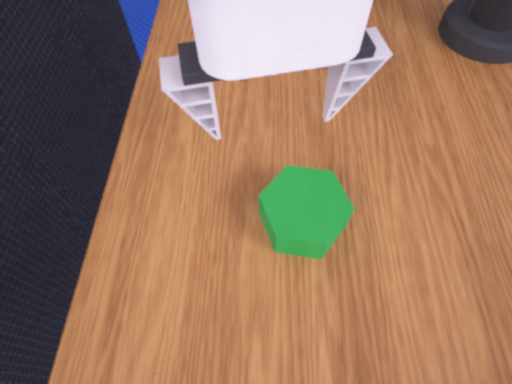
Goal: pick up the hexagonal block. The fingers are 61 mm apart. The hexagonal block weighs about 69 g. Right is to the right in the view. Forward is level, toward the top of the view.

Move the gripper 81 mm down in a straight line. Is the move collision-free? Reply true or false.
false
